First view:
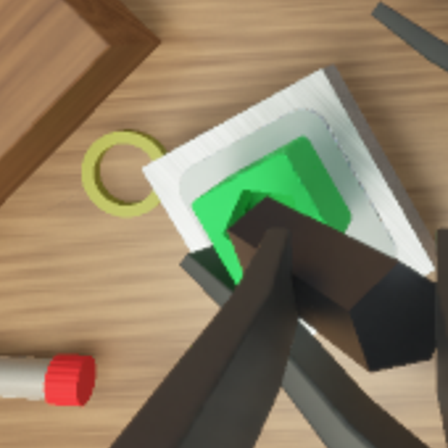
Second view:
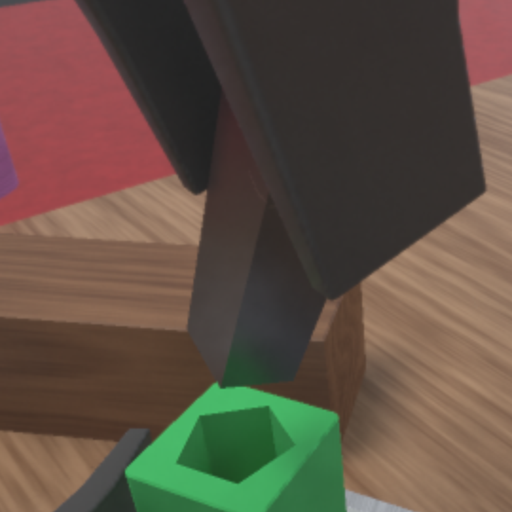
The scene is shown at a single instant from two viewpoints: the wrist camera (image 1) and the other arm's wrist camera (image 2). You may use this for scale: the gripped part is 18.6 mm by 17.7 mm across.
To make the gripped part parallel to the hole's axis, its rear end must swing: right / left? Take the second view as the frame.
Left
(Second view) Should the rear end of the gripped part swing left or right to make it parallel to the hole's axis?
Left
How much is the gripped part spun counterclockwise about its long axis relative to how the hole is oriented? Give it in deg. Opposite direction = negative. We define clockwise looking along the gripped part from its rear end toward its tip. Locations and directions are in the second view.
-29
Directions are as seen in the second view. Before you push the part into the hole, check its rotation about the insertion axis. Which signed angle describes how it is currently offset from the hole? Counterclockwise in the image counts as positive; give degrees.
-29°
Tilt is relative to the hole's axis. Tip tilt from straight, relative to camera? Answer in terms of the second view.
28° away from the camera.
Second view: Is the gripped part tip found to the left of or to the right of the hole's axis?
Right
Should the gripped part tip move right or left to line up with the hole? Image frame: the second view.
Left
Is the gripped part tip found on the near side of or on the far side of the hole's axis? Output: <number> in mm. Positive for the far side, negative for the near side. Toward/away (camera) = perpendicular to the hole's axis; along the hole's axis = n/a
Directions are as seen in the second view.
-4
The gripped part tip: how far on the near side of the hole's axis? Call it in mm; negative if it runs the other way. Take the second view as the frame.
4
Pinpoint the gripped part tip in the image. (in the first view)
(267,238)
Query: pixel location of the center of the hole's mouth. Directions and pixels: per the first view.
(264,226)
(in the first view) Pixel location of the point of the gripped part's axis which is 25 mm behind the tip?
(308,262)
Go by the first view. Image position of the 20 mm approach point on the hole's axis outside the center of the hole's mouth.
(246,246)
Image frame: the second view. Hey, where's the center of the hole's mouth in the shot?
(235,441)
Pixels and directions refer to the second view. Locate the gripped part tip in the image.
(248,340)
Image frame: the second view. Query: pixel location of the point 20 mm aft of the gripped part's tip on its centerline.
(268,272)
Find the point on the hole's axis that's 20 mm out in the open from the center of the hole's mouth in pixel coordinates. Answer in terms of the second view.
(218,352)
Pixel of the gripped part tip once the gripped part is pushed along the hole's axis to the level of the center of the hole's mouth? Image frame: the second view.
(266,451)
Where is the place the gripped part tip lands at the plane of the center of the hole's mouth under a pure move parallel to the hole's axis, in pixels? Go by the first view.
(287,214)
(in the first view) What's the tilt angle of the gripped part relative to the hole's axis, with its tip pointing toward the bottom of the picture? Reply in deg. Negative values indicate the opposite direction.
1
